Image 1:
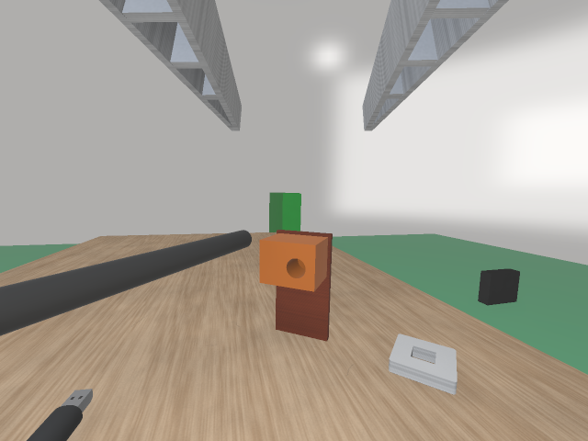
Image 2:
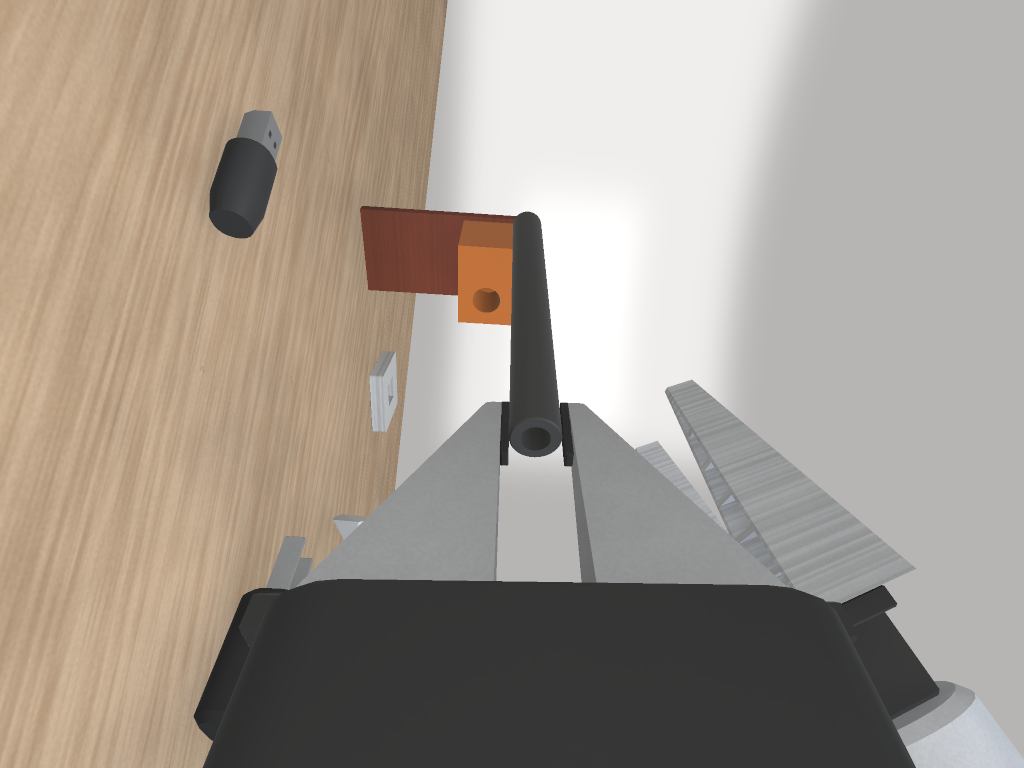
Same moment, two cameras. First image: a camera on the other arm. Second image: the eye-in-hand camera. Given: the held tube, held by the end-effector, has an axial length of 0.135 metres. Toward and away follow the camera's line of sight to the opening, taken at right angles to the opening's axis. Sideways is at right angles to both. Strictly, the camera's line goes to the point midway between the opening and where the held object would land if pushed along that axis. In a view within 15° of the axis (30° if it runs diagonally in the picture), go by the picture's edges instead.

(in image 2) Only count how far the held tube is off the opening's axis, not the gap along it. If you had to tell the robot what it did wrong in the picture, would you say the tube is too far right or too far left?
I'd say it's too far right.

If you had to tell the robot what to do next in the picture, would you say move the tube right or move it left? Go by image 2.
I'd say move it left.

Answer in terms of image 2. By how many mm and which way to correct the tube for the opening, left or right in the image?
16.9 mm left

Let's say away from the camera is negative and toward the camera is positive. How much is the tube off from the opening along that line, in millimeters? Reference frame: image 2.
+37.3 mm
